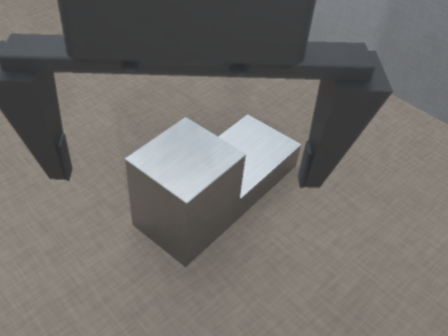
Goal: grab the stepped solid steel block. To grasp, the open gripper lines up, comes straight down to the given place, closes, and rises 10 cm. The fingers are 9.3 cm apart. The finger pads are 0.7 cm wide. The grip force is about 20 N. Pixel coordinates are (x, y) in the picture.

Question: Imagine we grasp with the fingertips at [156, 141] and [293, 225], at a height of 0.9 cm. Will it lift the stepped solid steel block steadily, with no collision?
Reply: Yes
